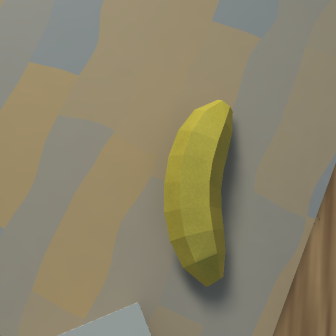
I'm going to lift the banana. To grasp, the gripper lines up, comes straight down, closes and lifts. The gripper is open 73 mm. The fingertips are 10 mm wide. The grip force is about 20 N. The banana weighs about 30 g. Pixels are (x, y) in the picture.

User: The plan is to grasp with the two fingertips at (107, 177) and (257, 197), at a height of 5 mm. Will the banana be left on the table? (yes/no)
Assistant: no
